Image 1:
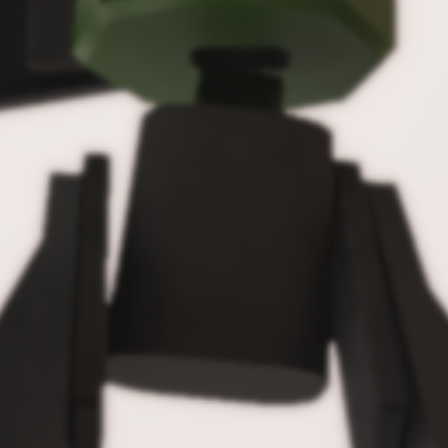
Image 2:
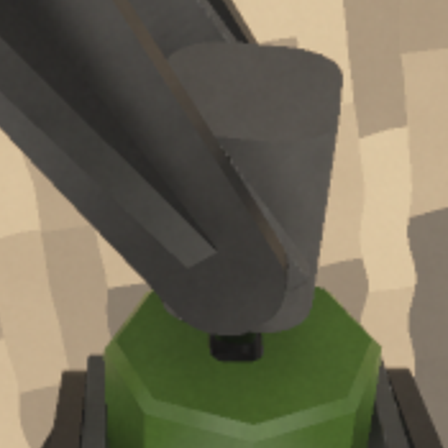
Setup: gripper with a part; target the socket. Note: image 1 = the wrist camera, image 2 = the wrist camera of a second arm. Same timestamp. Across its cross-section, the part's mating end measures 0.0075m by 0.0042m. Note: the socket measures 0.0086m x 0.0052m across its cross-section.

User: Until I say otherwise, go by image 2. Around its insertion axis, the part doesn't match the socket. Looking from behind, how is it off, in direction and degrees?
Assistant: Clockwise by 11°
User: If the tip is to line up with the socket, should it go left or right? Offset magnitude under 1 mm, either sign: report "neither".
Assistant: neither
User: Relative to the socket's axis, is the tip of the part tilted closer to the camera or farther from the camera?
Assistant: farther
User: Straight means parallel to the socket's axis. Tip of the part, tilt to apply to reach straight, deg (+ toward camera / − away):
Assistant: 3°
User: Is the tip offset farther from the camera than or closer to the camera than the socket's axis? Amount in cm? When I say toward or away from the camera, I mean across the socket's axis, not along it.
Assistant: 0.01 cm farther
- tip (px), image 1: (240, 79)
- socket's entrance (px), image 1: (240, 59)
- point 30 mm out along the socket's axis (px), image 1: (227, 401)
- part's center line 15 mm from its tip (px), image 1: (225, 245)
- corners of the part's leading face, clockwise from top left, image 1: (198, 65), (286, 75), (280, 93), (195, 83)
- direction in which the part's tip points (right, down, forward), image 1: [0.11, -0.89, 0.45]
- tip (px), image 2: (237, 321)
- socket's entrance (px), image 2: (235, 336)
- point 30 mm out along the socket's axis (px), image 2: (246, 65)
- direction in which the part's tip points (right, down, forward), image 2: [0.01, 0.84, 0.54]
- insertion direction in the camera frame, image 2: [0.00, 0.87, 0.50]
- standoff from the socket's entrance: 0.18 cm
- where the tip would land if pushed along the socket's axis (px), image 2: (237, 335)
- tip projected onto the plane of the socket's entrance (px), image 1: (241, 60)
